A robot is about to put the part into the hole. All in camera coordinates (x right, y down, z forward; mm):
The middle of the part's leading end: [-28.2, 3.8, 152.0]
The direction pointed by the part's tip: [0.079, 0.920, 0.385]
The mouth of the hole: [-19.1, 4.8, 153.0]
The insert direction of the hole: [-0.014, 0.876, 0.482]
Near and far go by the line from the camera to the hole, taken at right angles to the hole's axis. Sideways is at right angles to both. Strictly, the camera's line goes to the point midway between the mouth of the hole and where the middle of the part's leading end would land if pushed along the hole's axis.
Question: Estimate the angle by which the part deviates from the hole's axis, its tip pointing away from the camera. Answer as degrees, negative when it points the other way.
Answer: -7

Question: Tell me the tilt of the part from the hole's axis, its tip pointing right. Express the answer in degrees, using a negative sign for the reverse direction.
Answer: 4

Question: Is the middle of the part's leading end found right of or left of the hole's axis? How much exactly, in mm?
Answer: left, 9 mm
